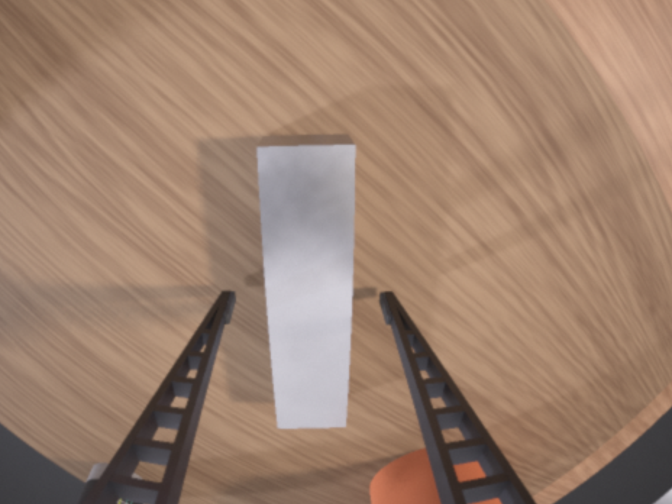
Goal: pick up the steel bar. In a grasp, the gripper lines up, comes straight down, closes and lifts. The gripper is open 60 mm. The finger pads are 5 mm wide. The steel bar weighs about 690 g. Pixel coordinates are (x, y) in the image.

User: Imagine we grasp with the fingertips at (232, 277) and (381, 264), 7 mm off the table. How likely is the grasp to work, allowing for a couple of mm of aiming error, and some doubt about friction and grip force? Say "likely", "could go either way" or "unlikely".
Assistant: likely
